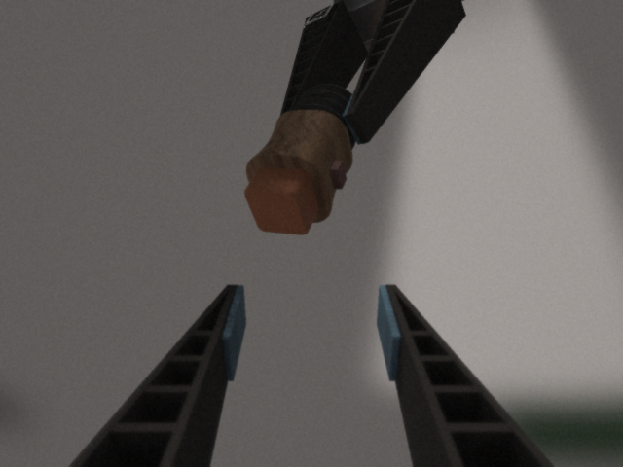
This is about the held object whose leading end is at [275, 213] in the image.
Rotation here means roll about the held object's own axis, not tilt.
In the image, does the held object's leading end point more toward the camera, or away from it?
Toward
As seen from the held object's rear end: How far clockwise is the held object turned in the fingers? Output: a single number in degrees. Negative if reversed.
-17
